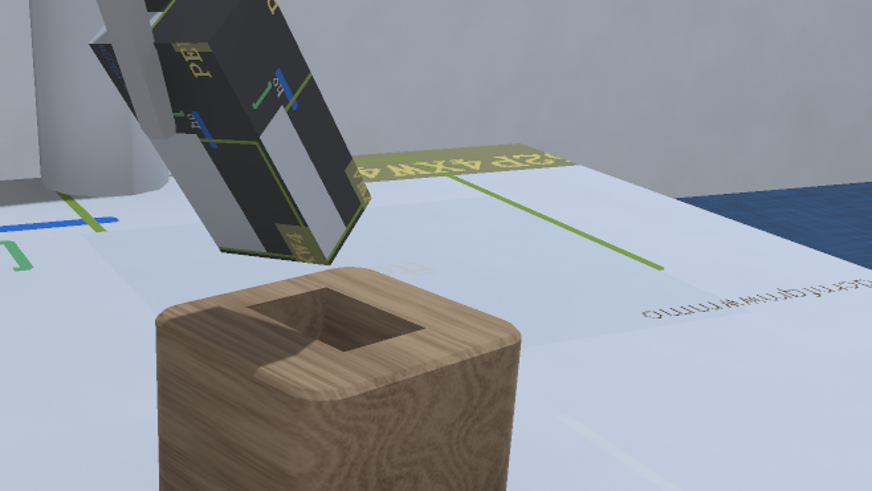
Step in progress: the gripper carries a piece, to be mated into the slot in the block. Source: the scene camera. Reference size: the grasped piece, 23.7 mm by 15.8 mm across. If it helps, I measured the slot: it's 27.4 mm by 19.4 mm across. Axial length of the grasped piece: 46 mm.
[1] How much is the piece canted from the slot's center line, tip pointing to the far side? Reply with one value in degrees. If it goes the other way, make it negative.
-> +26
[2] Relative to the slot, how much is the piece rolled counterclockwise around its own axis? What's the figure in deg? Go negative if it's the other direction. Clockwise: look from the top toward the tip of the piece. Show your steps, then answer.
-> Across its tip, its midline runs from (273, 259) to (316, 193)
Matched to the slot, that would run from (265, 256) to (325, 195)
So it's rolled about 16° counterclockwise
Answer: +16
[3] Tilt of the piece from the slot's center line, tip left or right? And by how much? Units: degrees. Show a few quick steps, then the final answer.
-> Tip at (295, 225)
30 mm back along its center line: (220, 91)
If it were straight, that would be at (299, 48)
The difference has a component of 75.3 px left
At about 6.25 px/mm, that's 75.3 / 6.25 = 12.0 mm
Its top leans asin(12.0 / 30) = 24° that way, so its tip points right
Answer: right, 24°
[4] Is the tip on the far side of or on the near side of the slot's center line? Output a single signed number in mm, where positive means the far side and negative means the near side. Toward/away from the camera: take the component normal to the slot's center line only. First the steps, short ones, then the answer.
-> Tip at (295, 225), slot at (334, 317)
Gap along the axis ≈ 17.2 mm
Pushed straight in, it lands at (293, 319)
Its miss has a component of 3.0 px to the near side
Scale that way ≈ 1.93 px/mm
Offset = 3.0 / 1.93 = 1.6 mm
Answer: -1.6
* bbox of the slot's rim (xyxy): [245, 287, 426, 352]
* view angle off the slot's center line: 70°
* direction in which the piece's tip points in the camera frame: [0.37, 0.62, 0.69]
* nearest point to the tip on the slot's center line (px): (338, 224)
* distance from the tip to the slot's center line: 7.6 mm
